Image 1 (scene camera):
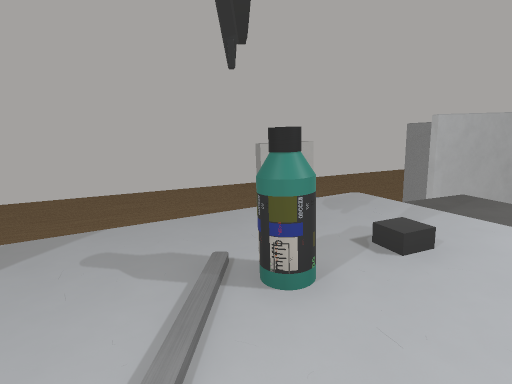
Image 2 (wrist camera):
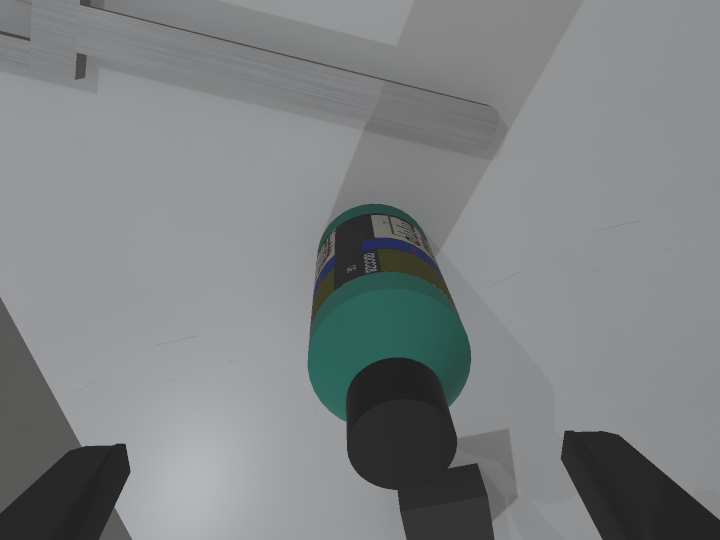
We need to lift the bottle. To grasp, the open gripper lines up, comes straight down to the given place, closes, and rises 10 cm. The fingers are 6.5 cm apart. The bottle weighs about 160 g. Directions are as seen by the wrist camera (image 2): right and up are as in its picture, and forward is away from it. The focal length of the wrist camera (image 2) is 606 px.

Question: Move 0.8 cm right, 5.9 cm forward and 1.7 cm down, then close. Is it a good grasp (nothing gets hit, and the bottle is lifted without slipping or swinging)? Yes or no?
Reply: No

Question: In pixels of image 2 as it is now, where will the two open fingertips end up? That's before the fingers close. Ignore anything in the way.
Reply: (254, 453) and (516, 445)

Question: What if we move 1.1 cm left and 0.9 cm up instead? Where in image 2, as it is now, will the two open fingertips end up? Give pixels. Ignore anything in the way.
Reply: (56, 396) and (490, 384)
